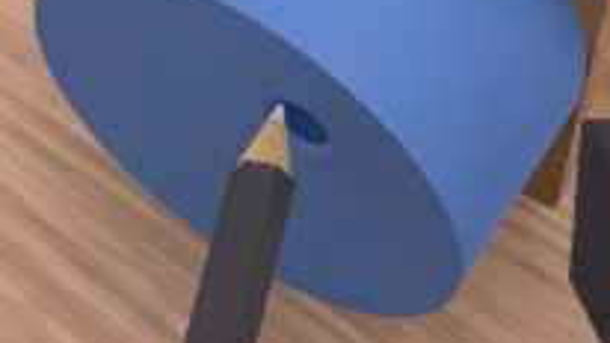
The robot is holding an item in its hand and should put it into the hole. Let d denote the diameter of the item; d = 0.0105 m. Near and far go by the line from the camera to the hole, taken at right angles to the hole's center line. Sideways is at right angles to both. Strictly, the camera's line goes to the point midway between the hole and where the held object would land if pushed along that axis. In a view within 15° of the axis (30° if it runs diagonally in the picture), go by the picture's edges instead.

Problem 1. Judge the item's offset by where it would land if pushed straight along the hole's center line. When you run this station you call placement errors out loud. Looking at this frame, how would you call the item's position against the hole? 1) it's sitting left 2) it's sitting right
1
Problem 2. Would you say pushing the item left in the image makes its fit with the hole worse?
Yes
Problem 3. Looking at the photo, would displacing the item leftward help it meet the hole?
No
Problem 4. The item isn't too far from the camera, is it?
No, it isn't.
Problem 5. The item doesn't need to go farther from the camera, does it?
Yes, it does.
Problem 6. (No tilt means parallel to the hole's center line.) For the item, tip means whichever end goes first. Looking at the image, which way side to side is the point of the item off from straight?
Left
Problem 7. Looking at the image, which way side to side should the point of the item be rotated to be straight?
Right
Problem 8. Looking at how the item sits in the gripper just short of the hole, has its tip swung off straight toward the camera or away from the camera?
Its tip has swung 8.1° away from the camera.
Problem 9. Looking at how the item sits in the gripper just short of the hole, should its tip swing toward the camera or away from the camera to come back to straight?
Its tip should swing 8.1° toward the camera.
